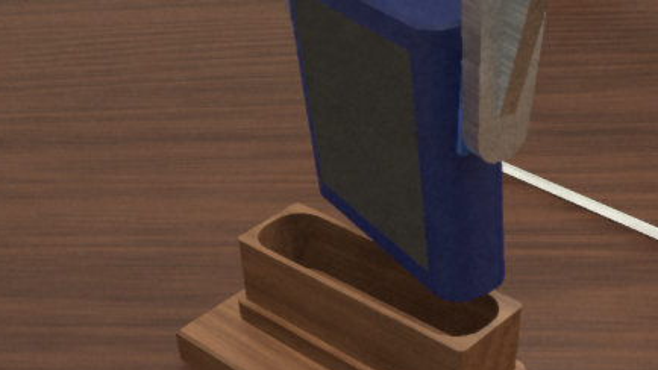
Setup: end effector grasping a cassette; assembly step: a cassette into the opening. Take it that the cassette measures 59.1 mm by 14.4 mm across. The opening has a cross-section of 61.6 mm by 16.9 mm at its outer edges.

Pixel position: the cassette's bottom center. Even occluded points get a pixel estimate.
[403, 231]
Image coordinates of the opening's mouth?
[370, 269]
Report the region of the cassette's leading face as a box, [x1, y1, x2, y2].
[325, 174, 497, 300]
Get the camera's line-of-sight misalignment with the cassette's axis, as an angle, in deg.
58 degrees
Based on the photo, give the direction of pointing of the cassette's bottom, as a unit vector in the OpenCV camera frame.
[0.19, 0.73, 0.65]
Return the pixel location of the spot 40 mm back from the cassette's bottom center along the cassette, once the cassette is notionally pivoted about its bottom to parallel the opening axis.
[404, 41]
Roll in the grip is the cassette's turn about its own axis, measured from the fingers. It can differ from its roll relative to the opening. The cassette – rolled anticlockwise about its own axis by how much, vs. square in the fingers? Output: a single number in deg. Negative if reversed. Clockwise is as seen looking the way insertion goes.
0
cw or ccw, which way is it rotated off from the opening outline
cw
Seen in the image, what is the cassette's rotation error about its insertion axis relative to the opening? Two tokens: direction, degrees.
clockwise 19
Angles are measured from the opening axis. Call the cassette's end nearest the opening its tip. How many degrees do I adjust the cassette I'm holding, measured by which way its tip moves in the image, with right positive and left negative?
-5°
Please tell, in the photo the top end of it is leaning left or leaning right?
left
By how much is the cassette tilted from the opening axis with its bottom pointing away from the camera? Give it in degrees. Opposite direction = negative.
0
